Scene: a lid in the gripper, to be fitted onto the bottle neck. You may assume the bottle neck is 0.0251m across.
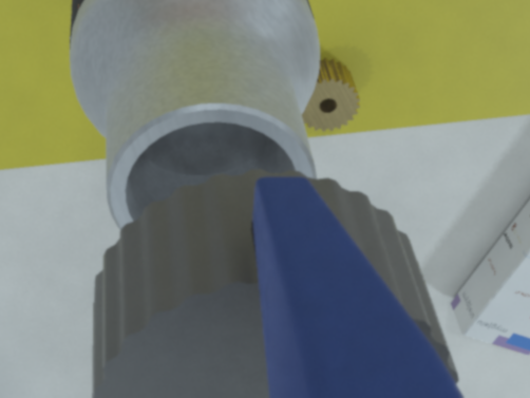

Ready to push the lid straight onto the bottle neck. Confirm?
Not yet. Move the lid 3.0 mm to the left and 4.6 mm away from the viewer. Then guide it straight on.
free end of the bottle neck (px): (211,192)
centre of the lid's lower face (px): (255,298)
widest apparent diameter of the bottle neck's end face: 203 px
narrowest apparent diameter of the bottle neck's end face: 158 px
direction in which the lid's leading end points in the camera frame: [0.00, -0.49, 0.87]
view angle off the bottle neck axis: 39.8 degrees
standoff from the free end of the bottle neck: 22.3 mm
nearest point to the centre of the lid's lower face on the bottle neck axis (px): (230,335)
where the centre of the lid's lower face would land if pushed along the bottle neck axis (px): (232,158)
